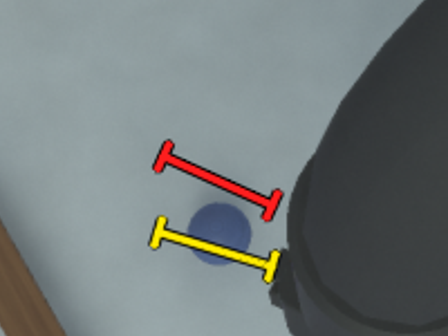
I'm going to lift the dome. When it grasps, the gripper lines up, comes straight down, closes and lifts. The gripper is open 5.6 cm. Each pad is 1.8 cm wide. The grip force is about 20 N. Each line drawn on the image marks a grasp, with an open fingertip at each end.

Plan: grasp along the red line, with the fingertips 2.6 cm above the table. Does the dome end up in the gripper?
No
